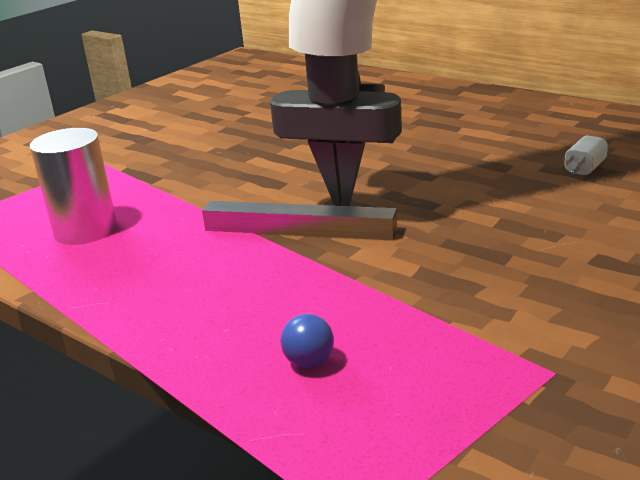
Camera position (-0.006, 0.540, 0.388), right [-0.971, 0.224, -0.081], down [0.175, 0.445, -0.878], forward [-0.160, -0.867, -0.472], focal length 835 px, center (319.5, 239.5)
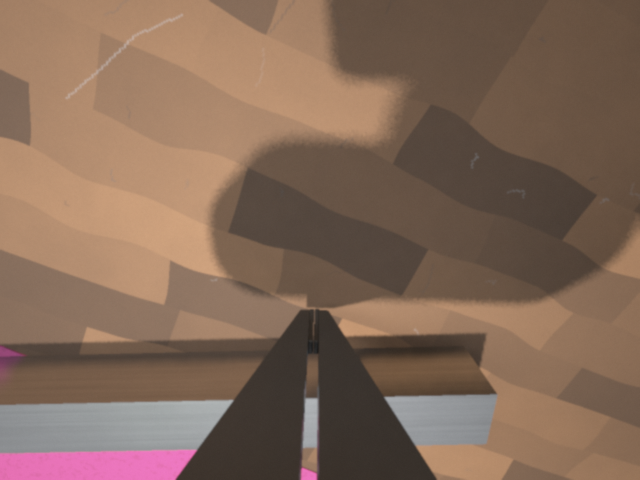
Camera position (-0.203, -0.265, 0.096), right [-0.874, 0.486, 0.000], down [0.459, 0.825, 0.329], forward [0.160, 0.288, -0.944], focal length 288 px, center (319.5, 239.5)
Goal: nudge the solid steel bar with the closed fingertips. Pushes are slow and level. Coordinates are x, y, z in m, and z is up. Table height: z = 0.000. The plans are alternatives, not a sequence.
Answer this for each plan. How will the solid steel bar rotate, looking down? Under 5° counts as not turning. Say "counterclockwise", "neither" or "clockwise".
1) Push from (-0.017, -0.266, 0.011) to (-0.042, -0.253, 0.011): neither
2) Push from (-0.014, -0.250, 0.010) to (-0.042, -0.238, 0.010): neither
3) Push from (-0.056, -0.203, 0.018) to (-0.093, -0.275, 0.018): clockwise
